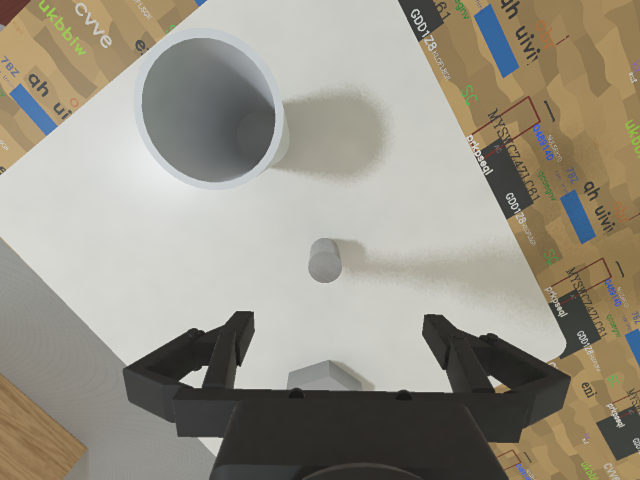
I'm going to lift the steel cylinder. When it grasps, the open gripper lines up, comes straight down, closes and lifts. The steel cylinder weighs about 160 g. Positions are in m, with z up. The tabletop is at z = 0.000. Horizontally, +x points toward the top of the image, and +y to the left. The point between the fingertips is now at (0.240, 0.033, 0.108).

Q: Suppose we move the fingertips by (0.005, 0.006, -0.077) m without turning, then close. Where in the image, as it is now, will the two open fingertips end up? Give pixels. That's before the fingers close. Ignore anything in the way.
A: (269, 263) and (382, 265)

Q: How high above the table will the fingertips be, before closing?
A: 0.032 m

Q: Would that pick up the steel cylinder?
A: Yes
